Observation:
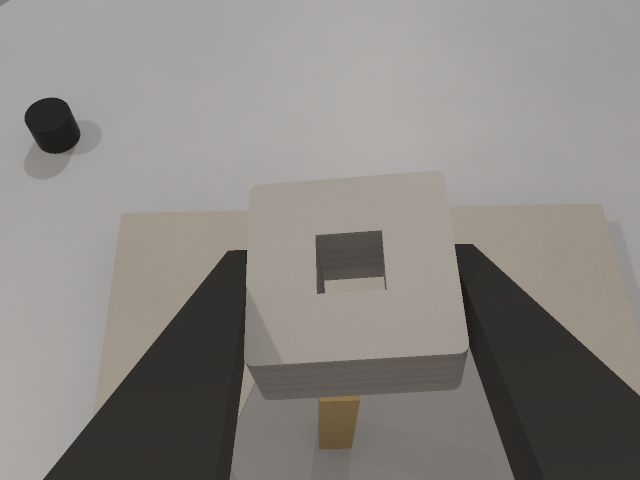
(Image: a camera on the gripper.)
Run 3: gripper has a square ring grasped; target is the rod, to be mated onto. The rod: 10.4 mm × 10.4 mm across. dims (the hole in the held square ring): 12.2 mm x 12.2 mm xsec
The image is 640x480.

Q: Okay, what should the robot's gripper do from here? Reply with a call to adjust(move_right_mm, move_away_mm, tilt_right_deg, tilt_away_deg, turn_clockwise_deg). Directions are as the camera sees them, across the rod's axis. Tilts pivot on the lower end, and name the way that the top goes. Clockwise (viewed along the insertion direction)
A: adjust(-2.1, -0.3, 6, -1, 0)
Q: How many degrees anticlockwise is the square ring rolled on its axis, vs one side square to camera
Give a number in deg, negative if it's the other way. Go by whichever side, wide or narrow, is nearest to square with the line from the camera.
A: -4
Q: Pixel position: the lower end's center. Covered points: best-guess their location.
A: (355, 305)
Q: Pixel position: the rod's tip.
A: (339, 379)
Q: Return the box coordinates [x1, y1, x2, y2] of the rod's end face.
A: [323, 364, 354, 394]
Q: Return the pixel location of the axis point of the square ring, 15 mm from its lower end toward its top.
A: (350, 268)
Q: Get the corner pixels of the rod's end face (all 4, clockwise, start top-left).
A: (323, 365), (353, 364), (354, 394), (324, 394)
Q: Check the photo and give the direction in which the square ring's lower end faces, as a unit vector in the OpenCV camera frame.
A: [0.10, 0.53, 0.84]
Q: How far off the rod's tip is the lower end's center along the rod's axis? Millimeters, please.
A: 45.4 mm
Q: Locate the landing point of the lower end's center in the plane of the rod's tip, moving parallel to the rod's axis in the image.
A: (347, 379)
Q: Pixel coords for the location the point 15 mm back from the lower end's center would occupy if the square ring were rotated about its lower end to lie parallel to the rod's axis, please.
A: (359, 270)
